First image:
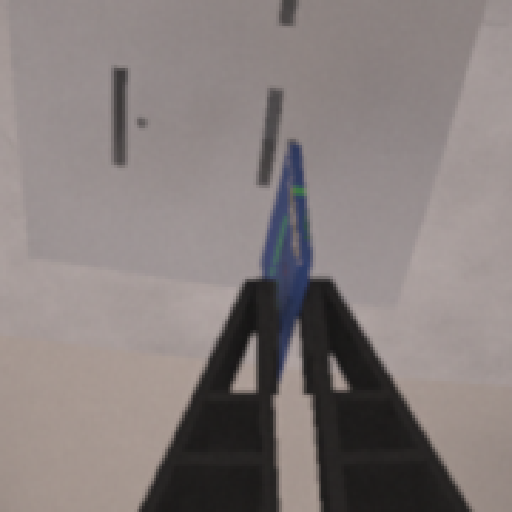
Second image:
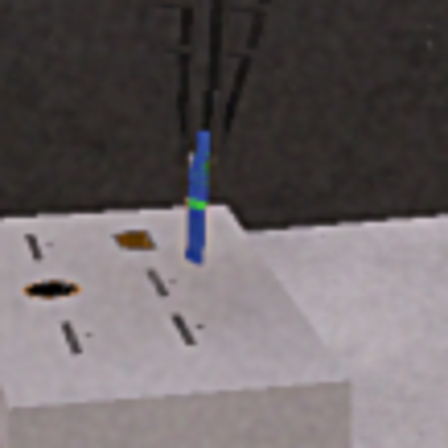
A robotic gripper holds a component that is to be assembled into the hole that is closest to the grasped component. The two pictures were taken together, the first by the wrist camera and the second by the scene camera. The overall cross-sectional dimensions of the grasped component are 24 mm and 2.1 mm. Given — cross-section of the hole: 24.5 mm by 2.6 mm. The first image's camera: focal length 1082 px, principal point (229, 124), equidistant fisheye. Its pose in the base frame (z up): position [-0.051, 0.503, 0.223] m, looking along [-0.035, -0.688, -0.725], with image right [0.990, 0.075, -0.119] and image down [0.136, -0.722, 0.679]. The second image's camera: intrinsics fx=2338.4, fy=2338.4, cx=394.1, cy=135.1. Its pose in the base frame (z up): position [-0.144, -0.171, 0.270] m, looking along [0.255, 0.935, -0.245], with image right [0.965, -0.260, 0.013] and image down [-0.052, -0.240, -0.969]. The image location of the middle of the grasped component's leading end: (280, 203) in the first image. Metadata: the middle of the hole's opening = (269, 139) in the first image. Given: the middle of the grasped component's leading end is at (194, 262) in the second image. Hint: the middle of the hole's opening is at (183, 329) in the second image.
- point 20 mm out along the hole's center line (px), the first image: (258, 222)
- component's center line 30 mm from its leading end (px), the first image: (287, 318)
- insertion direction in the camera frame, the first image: [0.12, -0.68, 0.72]
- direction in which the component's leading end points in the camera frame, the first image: [0.00, -0.50, 0.87]
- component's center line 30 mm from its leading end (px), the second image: (199, 139)
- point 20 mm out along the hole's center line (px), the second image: (182, 251)
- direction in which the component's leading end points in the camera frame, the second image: [-0.04, 1.00, -0.01]
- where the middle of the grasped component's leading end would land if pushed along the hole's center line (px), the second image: (194, 326)
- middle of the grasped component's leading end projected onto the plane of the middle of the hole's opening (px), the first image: (288, 135)
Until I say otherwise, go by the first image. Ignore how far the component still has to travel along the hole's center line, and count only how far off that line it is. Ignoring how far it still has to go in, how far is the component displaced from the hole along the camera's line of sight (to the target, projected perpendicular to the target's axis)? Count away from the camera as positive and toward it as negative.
-1.6 mm
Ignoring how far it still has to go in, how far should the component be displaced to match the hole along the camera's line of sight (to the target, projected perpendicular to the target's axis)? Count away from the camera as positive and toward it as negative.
+1.6 mm
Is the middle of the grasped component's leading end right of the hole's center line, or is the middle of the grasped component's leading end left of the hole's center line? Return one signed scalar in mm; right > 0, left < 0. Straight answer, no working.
3.2
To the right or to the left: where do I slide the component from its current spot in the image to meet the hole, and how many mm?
To the left, 3.2 mm
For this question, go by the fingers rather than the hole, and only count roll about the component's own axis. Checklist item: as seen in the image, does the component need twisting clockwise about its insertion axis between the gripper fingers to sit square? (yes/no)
No
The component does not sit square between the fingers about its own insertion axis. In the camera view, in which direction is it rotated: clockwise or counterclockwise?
Clockwise
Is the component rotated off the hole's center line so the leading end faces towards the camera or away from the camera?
away
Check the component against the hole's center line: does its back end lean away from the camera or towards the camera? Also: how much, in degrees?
towards, 14°
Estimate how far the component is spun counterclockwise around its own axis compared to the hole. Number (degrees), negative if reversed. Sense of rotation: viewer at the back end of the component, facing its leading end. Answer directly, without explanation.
-5
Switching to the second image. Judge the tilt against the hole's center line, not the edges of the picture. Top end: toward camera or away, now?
away
